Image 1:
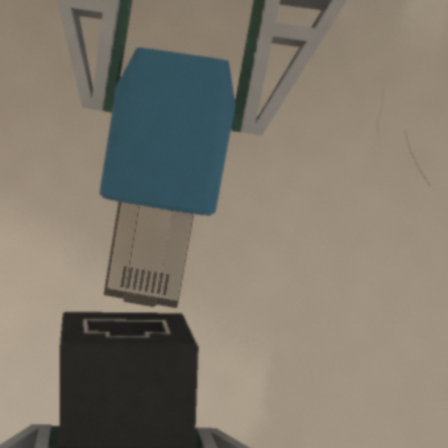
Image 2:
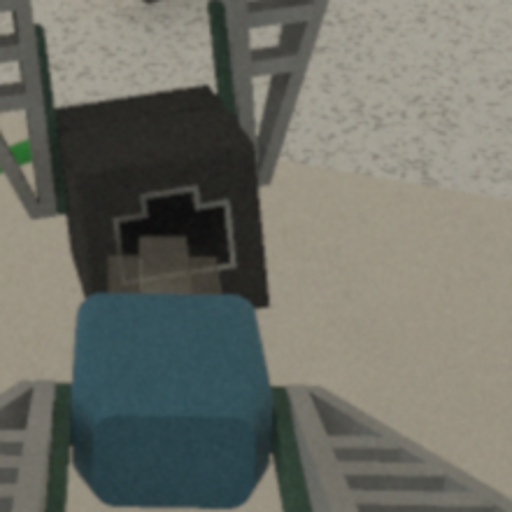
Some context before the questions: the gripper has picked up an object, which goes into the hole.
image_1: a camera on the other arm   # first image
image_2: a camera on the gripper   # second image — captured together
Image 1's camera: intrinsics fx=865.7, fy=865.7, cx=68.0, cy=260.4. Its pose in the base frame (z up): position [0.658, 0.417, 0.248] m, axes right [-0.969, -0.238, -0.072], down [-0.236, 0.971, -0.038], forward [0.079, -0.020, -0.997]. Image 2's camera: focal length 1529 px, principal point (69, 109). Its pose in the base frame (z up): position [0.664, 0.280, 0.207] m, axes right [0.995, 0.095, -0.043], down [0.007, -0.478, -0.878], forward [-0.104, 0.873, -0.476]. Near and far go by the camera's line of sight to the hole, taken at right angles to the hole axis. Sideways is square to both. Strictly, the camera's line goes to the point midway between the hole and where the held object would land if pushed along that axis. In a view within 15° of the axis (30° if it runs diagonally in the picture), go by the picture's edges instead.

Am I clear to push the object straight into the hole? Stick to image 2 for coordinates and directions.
No. Tilt the object's rear end 8° right, pivoting on its tip. Turn it 7° counterclockwise, as seen from its rear end. Shift the object 3.3 mm right and 2.0 mm closer to the camera. Then slide it straight in.
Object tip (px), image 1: (141, 298)
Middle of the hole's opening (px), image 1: (125, 326)
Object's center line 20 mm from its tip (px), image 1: (162, 172)
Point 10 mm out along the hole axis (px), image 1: (127, 263)
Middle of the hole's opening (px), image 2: (175, 242)
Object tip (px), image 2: (161, 283)
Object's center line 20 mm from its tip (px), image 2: (167, 367)
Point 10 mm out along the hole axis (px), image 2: (191, 276)
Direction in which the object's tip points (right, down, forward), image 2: [0.03, -0.29, 0.96]
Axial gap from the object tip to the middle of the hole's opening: 3.9 mm
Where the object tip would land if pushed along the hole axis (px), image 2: (155, 270)
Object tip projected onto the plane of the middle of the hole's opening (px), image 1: (140, 322)

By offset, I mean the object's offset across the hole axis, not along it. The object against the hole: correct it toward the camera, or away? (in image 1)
toward the camera

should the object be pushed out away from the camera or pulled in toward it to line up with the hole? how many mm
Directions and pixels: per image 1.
pulled in toward the camera, 3.0 mm

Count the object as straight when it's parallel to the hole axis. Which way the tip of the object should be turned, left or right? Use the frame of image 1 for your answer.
It should be turned to the right.

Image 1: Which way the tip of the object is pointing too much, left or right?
It points too much to the left.
